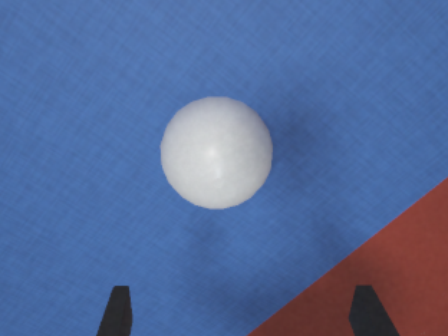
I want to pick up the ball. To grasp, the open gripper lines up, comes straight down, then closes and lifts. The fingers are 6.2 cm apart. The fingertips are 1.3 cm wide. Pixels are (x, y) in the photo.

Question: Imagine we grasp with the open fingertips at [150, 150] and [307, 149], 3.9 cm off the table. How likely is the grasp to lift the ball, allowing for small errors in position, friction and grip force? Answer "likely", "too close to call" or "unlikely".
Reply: too close to call
